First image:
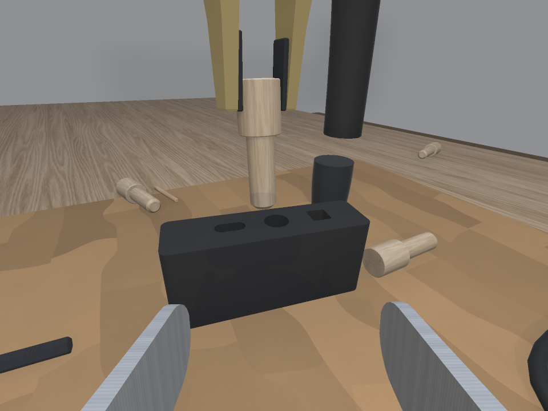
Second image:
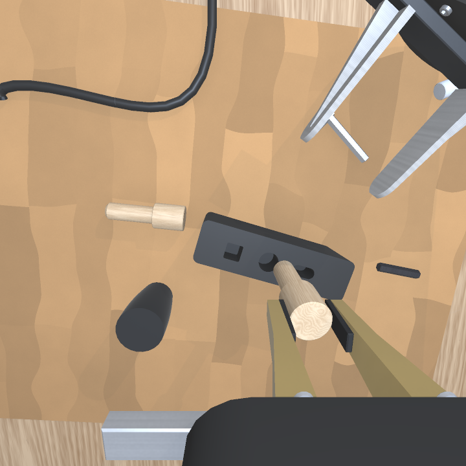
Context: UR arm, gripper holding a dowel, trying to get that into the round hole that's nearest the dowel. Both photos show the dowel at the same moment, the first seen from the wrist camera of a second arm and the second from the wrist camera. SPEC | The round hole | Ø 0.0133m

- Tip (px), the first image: (263,205)
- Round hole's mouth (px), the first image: (276,220)
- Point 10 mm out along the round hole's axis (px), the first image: (277,203)
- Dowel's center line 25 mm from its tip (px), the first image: (261,156)
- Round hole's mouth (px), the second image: (268,262)
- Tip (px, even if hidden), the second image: (282,268)
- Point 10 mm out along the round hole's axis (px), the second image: (271,266)
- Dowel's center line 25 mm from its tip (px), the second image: (292,287)
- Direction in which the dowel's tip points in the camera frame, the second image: [-0.05, -0.28, 0.96]
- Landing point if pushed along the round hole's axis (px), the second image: (279,264)
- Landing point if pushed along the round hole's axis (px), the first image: (263,223)
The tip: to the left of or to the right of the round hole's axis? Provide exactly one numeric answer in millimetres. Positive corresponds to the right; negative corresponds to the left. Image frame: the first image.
-6.8
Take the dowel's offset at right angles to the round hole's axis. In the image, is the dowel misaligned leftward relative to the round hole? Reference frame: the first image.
Yes
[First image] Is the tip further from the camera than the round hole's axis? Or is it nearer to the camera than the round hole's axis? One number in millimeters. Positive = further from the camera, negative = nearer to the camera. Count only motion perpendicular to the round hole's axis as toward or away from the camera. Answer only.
-3.0
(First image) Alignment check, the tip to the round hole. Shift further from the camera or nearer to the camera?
Further
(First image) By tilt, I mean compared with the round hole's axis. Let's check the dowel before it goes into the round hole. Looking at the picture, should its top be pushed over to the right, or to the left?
Right
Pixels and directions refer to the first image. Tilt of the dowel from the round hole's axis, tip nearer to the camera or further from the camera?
Nearer
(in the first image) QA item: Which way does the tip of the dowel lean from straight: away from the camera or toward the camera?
The tip leans 5° toward the camera.
